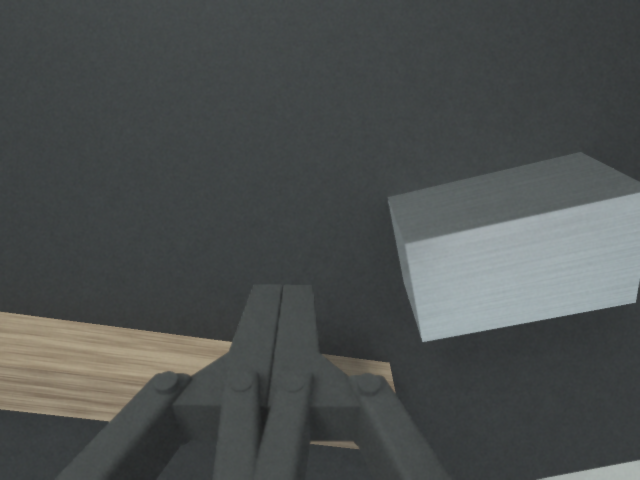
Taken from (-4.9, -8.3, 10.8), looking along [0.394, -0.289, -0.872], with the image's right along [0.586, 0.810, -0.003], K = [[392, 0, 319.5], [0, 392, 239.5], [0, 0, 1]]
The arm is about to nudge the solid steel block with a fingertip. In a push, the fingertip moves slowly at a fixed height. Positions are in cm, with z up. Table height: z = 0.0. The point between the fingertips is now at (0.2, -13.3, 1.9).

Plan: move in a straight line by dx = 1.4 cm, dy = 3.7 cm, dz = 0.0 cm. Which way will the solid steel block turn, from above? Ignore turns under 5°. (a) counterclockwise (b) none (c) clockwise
b

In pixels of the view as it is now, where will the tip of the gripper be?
(419, 270)

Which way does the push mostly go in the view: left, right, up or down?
right

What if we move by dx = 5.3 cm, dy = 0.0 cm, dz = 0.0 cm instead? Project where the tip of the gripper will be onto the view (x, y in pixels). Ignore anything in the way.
(380, 401)
